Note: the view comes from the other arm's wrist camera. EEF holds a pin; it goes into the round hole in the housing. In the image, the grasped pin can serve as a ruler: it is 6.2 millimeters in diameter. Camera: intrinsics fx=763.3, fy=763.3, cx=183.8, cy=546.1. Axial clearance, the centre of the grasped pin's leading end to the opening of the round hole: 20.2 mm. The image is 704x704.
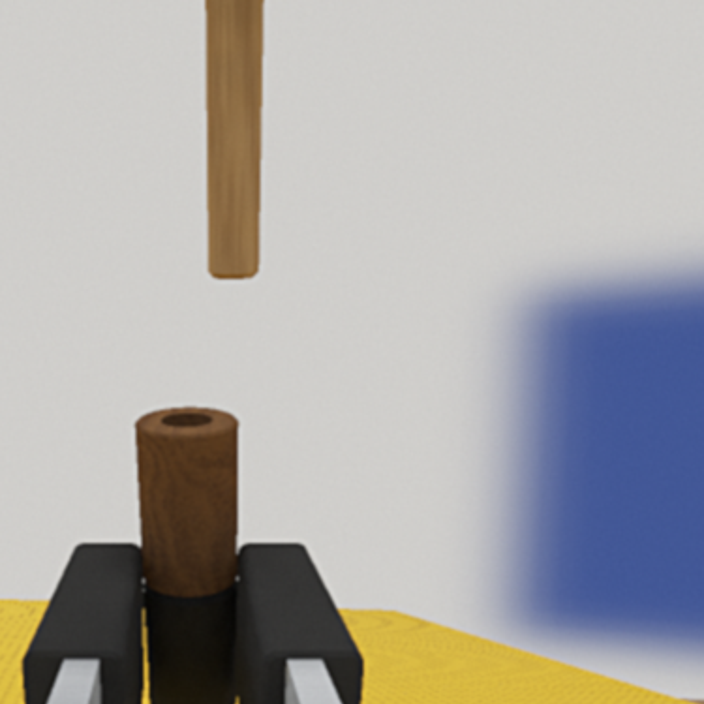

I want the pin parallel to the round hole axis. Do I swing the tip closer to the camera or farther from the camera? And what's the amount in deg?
0 deg

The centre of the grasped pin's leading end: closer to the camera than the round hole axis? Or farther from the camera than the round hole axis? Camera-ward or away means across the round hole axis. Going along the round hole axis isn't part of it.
Closer

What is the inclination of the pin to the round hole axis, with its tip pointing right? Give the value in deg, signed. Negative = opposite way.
0

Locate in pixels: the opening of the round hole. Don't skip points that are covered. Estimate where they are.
(186, 419)

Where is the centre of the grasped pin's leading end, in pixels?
(233, 277)

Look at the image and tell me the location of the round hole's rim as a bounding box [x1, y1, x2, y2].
[160, 412, 212, 427]

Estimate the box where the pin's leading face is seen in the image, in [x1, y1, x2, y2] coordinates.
[213, 275, 253, 279]

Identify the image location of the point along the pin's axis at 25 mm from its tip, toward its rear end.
(234, 27)

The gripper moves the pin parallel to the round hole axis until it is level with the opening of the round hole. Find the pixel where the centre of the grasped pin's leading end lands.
(232, 440)

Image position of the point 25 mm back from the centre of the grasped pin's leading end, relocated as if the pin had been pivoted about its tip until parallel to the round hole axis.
(234, 27)
